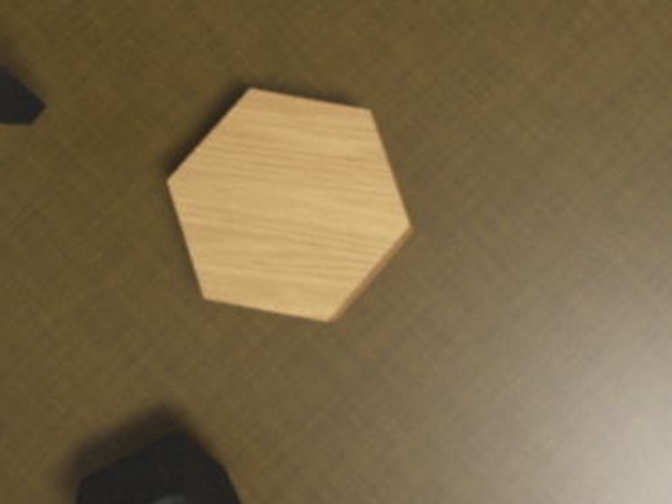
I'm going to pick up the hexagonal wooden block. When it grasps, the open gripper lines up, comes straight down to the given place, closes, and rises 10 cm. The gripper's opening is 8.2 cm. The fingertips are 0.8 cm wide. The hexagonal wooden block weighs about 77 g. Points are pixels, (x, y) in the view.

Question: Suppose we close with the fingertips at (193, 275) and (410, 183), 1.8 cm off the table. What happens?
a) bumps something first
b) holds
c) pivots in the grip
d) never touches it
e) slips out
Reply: b
